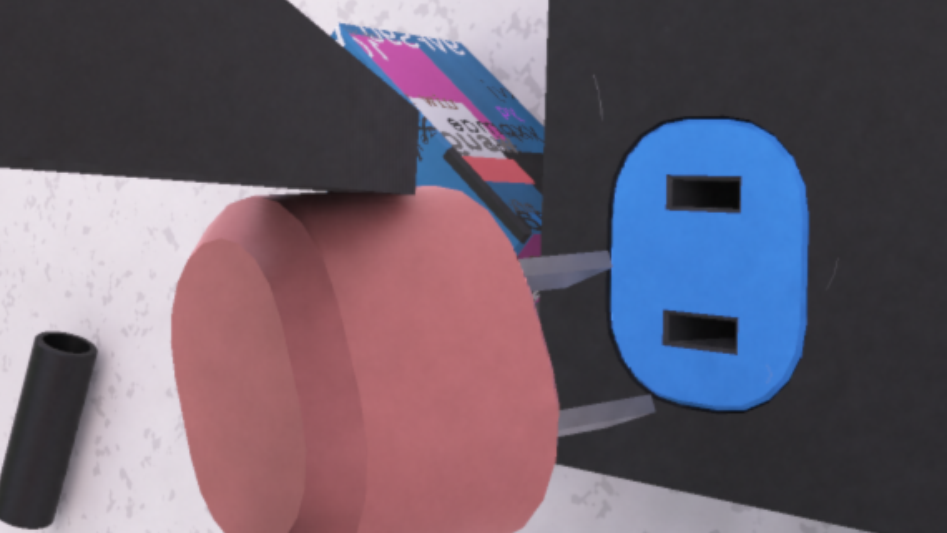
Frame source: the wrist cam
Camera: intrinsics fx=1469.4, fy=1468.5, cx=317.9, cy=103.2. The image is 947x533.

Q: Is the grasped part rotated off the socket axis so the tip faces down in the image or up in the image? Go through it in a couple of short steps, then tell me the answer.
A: Tip at (609, 338)
30 mm back along its center line: (327, 379)
If it were straight, that would be at (355, 353)
The difference has a component of 26.0 px down in the image
At about 13.54 px/mm, that's 26.0 / 13.54 = 1.9 mm
Its back end leans asin(1.9 / 30) = 4° that way, so its tip points up in the image
Answer: up
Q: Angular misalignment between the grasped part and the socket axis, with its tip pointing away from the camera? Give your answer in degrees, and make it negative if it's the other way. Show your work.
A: If it were straight, the grasped part would be seen about 38° from end-on
It's seen about 45° from end-on
Its back end leans 45 - 38 = 7° away from the camera, so its tip points towards the camera
Answer: -7
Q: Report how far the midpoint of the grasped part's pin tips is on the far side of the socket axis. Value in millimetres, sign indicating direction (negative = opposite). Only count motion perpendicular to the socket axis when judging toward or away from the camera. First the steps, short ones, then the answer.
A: Tip at (609, 338), socket at (701, 262)
Gap along the axis ≈ 11.7 mm
Pushed straight in, it lands at (689, 334)
Its miss has a component of 16.2 px away from the camera
Scale that way ≈ 9.14 px/mm
Offset = 16.2 / 9.14 = 1.8 mm
Answer: 1.8
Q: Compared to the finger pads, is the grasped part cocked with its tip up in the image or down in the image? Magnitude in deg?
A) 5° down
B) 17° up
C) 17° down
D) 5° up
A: D
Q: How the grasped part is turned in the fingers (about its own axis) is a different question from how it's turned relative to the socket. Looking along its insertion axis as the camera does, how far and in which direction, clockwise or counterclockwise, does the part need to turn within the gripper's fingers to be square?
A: It needs to turn 21° clockwise in the fingers.
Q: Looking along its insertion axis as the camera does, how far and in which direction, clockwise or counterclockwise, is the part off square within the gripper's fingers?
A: It's 21° counterclockwise off square in the fingers.
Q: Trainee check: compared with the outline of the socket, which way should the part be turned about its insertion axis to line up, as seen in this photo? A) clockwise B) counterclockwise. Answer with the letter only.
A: A
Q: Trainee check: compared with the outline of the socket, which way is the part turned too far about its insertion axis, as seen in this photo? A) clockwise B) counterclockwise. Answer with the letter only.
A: B
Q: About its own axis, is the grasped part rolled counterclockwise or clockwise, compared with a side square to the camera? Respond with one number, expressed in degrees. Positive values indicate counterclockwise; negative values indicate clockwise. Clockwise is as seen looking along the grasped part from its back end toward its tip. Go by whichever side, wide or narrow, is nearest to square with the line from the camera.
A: 9
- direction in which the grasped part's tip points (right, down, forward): [0.83, -0.01, 0.56]
